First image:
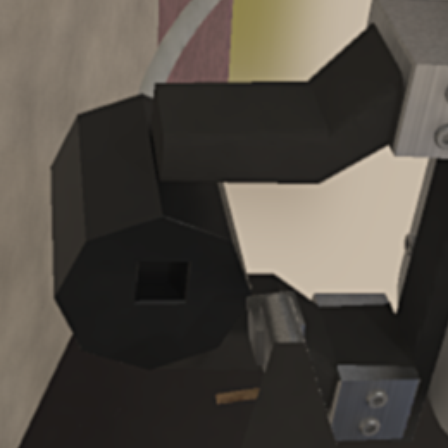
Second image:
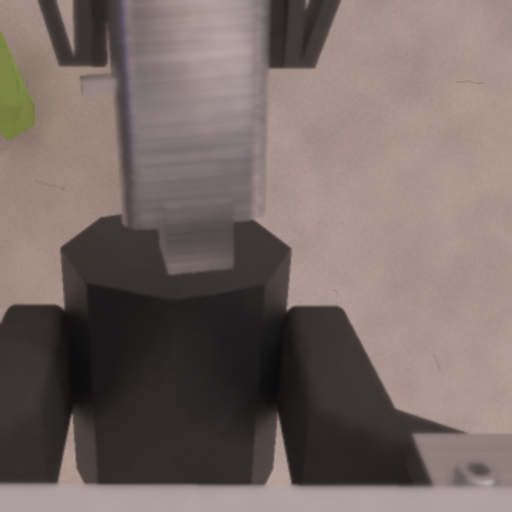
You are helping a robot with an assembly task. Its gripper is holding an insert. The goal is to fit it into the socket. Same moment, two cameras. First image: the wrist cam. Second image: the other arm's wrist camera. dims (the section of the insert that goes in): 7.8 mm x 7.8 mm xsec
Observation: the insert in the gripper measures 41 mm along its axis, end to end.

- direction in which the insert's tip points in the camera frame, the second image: [0.04, 0.84, 0.55]
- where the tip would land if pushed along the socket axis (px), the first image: [263, 285]
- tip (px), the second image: [195, 258]
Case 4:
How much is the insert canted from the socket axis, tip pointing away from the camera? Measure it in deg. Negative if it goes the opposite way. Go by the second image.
1
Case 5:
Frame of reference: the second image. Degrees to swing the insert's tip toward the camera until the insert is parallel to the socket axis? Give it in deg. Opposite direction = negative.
1
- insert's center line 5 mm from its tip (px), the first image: [276, 330]
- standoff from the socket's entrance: 6.5 mm
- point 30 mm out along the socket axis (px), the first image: [182, 412]
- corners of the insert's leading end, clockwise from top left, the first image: [247, 295], [293, 289], [293, 323], [247, 330]
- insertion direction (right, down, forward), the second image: [0.00, 0.85, 0.53]
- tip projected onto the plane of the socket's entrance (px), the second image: [194, 305]
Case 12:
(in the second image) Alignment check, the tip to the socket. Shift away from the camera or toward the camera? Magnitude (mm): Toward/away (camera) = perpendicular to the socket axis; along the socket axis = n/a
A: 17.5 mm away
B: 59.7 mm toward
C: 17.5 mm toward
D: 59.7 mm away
A
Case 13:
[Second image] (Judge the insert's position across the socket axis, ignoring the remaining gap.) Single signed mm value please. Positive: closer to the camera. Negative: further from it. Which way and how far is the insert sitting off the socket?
17.5
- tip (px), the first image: [270, 310]
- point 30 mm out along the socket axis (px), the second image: [202, 27]
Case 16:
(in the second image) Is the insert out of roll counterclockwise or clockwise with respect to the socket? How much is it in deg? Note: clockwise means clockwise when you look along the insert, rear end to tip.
counterclockwise, 8°
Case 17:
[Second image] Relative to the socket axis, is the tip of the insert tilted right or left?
right
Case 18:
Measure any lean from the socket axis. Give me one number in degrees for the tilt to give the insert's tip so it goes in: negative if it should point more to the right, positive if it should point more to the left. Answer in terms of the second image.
+2°
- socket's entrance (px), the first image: [162, 283]
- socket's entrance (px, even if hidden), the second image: [197, 250]
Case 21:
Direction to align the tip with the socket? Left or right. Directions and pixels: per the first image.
left
